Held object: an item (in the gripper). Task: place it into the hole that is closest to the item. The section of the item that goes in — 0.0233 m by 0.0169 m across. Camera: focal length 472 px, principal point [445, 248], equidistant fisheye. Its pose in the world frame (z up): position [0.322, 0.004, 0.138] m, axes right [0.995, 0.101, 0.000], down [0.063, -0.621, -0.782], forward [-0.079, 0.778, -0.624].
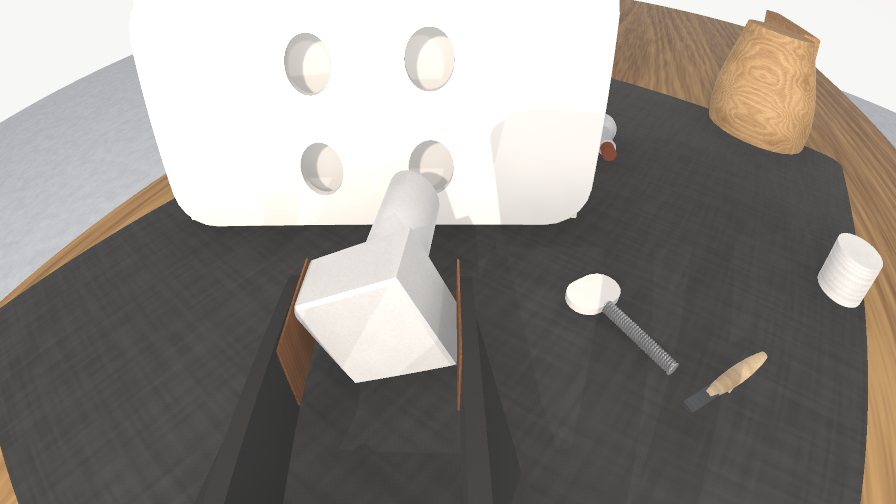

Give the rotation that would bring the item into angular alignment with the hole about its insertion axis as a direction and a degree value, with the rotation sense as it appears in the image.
clockwise 25 deg

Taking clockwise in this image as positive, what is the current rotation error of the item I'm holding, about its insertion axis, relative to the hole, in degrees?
-25°

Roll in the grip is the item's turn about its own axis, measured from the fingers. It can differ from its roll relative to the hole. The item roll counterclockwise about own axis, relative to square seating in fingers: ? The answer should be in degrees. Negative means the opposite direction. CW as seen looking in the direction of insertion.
25
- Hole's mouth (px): [431, 168]

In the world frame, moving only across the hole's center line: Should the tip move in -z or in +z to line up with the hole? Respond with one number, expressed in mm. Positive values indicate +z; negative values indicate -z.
5
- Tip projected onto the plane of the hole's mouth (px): [416, 179]

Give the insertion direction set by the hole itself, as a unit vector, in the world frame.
[-0.10, 0.99, 0.00]
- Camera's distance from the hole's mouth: 18.0 cm
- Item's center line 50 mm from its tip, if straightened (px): [405, 293]
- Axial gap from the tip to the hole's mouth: 12 mm
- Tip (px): [414, 197]

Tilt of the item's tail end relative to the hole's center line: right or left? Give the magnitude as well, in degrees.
Left, 6°
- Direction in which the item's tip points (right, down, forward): [0.11, -0.62, 0.78]
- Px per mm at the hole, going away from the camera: 2.3

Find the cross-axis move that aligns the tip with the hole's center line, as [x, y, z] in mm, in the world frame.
[5.8, 0.6, 5.2]

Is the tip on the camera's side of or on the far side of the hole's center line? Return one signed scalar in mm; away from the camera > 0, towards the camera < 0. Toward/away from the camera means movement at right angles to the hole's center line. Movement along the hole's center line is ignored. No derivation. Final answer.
6
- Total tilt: 6°
